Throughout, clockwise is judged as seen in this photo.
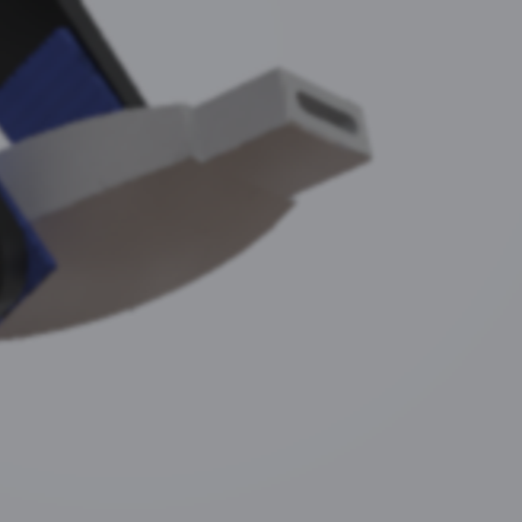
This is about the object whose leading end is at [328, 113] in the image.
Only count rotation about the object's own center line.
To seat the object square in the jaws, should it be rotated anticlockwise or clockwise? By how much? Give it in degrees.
anticlockwise, 20°
